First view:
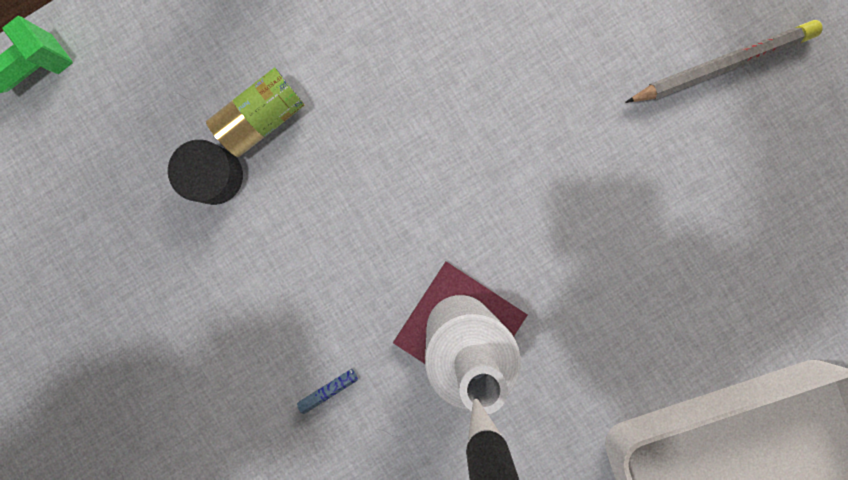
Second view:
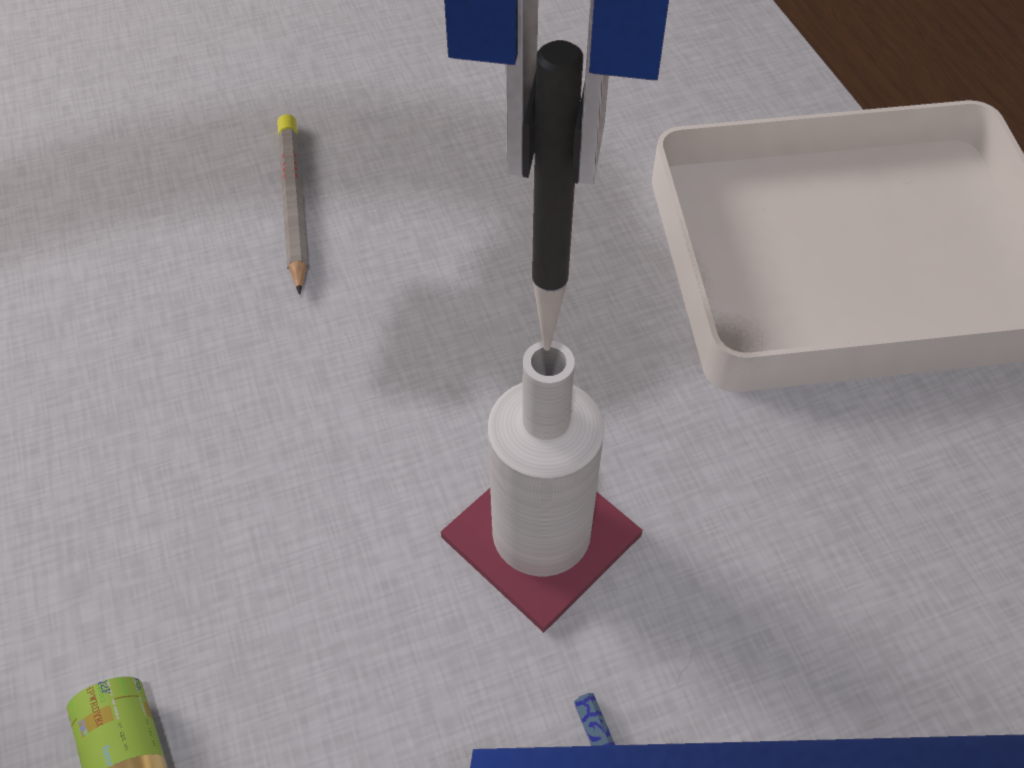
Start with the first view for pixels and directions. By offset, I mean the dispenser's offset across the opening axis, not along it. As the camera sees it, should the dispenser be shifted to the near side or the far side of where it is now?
the far side
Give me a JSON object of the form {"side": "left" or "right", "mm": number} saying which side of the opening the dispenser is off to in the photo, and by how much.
{"side": "left", "mm": 3.5}
